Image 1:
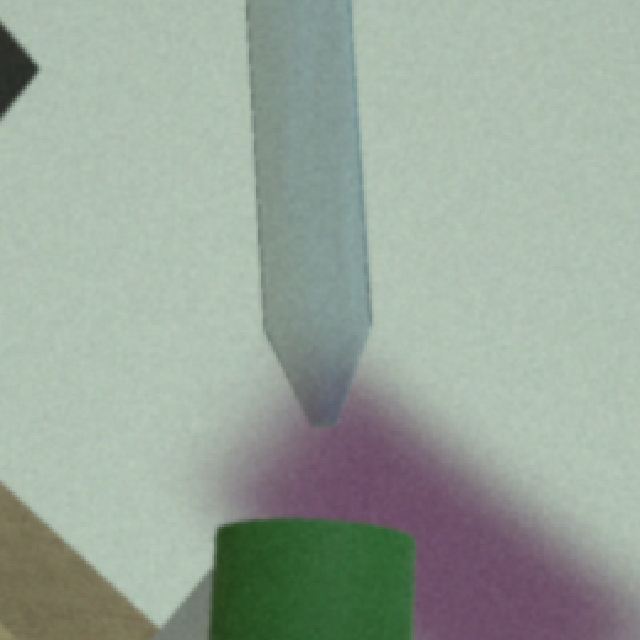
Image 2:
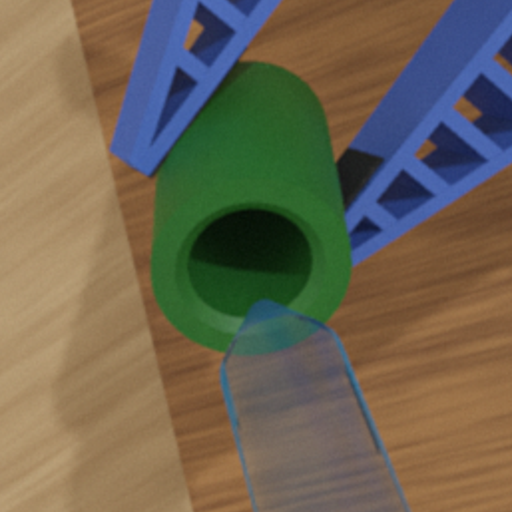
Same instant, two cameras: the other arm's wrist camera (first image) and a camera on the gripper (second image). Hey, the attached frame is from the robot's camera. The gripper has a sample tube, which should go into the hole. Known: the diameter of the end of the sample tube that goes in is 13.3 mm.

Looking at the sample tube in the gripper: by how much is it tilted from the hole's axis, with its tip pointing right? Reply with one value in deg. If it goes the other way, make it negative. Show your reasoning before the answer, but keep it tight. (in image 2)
Tip at (263, 312)
30 mm back along its center line: (316, 472)
If it were straight, that would be at (274, 471)
The difference has a component of 42.3 px right
At about 10.8 px/mm, that's 42.3 / 10.8 = 3.9 mm
Its tail end leans asin(3.9 / 30) = 7° that way, so its tip points left
Answer: -7
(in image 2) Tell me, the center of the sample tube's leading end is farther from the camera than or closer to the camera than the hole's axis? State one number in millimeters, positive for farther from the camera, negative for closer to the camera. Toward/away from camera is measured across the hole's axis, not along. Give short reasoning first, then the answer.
Image 2: tip at (263, 312), hole at (249, 270)
Image 1: tip at (323, 424), hole at (315, 536)
Let g be the gap along the axis, d the offset away from image 2's camera, and s the offset to the right in image 2
s ≈ 1.3 mm
In image 2 it looks 4.8 mm out along the axis: 0.47 g + 0.88 d - 0.01 s = 4.8
In image 1 it looks 13.6 mm out along the axis: 0.99 g - 0.11 d + 0.12 s = 13.6
Solving: g = 13.4 mm, d = -1.7 mm
Answer: -1.7
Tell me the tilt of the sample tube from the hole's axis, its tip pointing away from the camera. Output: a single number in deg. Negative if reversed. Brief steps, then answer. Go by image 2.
If it were straight, the sample tube would be seen about 30° from end-on
It's seen about 32° from end-on
Its tail end leans 32 - 30 = 2° farther from the camera, so its tip points closer to the camera
Answer: -2
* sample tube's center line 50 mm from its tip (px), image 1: (300, 32)
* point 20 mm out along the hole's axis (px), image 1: (323, 377)
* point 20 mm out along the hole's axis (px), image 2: (254, 357)
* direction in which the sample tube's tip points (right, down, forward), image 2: [0.00, -0.61, 0.80]
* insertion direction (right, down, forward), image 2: [0.13, -0.60, 0.79]
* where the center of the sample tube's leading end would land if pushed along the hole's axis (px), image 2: (259, 256)
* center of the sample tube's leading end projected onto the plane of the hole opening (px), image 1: (318, 534)
